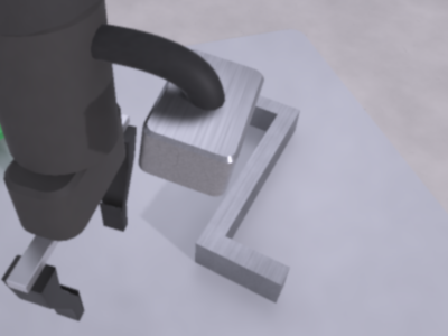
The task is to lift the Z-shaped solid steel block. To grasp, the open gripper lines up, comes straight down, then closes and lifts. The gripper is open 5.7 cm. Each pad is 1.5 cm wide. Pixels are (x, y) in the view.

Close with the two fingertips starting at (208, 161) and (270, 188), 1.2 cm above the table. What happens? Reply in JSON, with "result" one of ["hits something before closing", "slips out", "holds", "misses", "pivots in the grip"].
{"result": "holds"}
